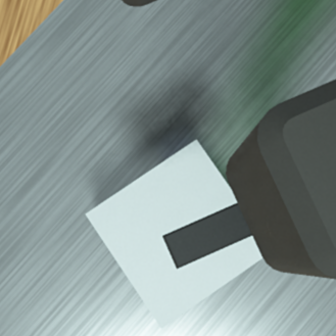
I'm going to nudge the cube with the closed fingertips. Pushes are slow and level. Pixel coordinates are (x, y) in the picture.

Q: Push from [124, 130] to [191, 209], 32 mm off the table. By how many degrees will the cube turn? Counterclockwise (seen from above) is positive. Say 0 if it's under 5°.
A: -22
